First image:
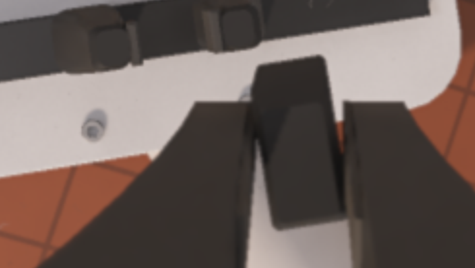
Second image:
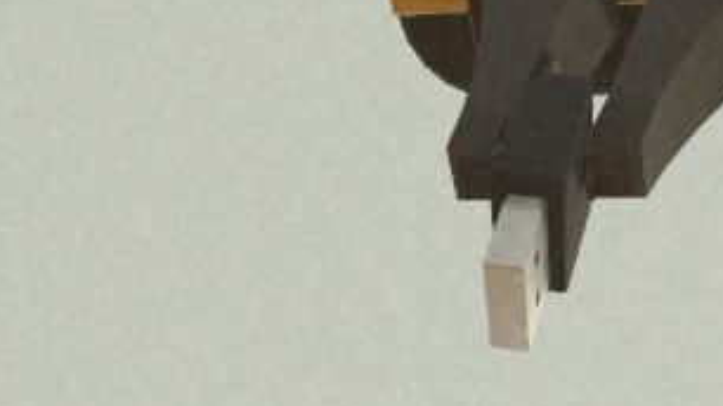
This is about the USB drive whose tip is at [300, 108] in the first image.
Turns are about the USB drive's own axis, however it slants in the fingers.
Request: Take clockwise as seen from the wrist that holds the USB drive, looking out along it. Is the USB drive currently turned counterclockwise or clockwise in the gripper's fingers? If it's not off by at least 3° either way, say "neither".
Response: counterclockwise
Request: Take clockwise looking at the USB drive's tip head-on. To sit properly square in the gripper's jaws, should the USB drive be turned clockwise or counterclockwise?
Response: counterclockwise
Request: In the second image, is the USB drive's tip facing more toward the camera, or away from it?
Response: toward
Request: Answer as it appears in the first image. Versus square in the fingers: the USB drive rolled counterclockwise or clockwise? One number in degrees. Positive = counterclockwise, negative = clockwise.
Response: 9.3
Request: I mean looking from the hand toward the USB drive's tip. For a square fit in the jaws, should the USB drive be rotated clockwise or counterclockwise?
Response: clockwise
